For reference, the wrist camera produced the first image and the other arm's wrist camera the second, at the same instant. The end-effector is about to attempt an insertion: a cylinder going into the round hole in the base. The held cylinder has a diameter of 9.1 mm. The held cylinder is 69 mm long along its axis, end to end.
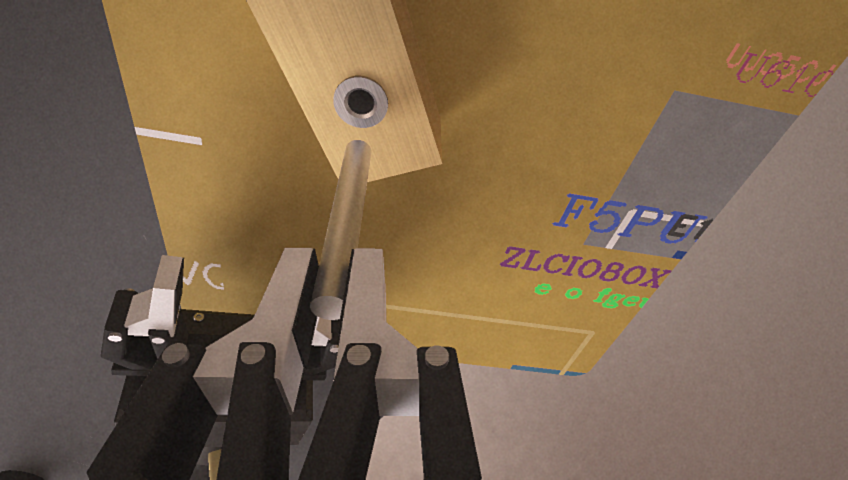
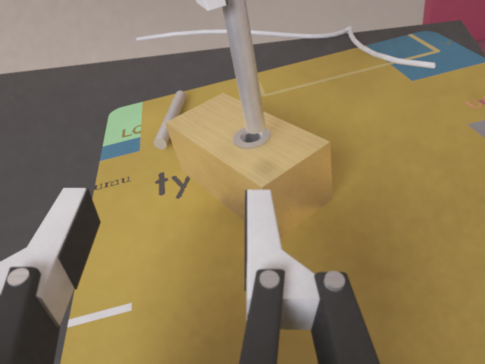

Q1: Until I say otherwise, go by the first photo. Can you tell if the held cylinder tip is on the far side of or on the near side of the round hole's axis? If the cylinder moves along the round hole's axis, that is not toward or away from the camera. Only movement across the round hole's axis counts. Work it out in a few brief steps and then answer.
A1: The first photo: tip at [358, 151], round hole at [360, 103]
The second photo: tip at [256, 128], round hole at [251, 135]
Let g be the gap along the axis, d the offset away from the first photo's camera, and s the offset to the right in the first photo
s ≈ 2.6 mm
In the first photo it looks 15.7 mm out along the axis: 0.47 g + 0.88 d - 0.01 s = 15.7
In the second photo it looks 3.0 mm out along the axis: 0.84 g - 0.54 d = 3.0
Solving: g = 11.2 mm, d = 11.9 mm
Answer: Far side

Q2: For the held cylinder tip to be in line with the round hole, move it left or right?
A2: Left

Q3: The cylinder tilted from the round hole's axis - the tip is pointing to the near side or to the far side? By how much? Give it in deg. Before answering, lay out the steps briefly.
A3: If it were straight, the cylinder would be seen about 33° from end-on
It's seen about 33° from end-on
Its tail end leans 33 - 33 = 0°
Answer: 0°
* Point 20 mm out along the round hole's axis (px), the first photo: [353, 133]
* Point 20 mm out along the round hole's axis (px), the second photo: [244, 100]
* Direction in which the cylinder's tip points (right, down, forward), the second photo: [0.17, 0.77, 0.62]
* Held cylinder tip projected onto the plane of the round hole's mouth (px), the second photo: [259, 148]
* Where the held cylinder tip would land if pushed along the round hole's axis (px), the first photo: [361, 134]

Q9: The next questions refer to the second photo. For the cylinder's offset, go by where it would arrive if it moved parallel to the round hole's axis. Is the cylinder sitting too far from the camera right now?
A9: No

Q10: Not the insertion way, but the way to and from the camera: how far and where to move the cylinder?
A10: 11.9 mm farther from the camera

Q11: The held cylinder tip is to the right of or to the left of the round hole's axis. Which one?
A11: Right

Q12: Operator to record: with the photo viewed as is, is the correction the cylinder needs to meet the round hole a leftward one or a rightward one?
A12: Leftward
